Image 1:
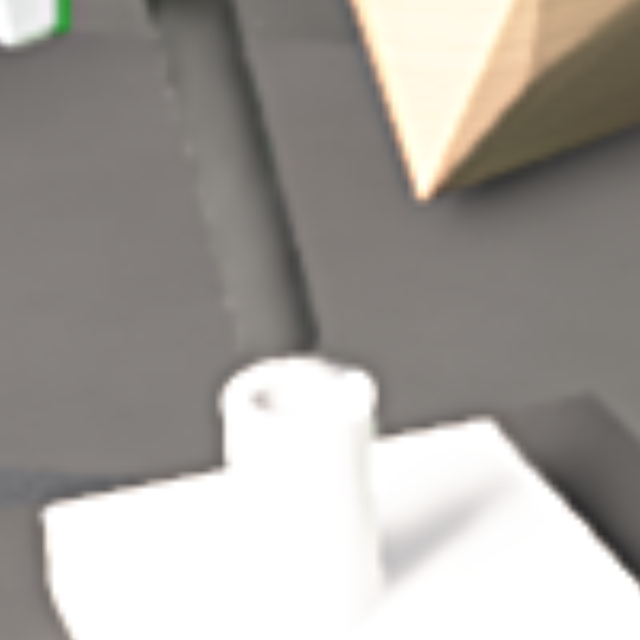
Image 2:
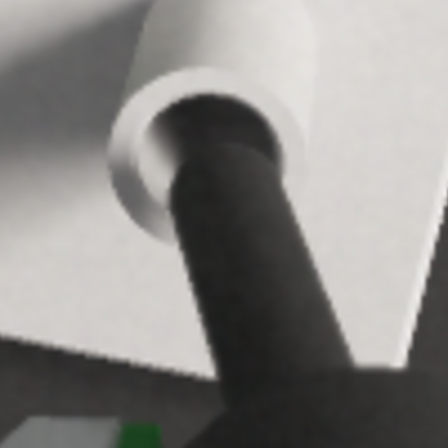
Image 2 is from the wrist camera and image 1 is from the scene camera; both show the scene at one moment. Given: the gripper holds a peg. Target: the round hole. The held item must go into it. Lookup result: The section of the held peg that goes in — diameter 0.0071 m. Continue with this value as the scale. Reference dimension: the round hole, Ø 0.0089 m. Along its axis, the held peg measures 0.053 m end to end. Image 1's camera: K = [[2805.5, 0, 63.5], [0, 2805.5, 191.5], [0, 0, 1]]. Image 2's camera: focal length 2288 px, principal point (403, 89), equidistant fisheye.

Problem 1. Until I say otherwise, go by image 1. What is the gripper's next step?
Swing the peg's tail end 10° right and 5° away from the camera, pivoting on its tip. Move the peg 1.3 mm right and 0.8 mm away from the camera. Then slide it straight in.
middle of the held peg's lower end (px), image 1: (281, 342)
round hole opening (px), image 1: (299, 394)
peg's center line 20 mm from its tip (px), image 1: (228, 145)
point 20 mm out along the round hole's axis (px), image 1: (288, 187)
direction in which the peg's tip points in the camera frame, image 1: [0.26, 0.86, 0.45]
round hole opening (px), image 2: (207, 162)
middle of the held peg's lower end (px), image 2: (225, 196)
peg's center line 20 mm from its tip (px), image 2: (276, 345)
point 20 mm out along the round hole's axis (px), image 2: (182, 298)
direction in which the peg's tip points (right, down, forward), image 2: [-0.20, -0.35, 0.91]
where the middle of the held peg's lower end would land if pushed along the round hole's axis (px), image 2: (231, 162)
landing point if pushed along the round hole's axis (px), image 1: (285, 399)
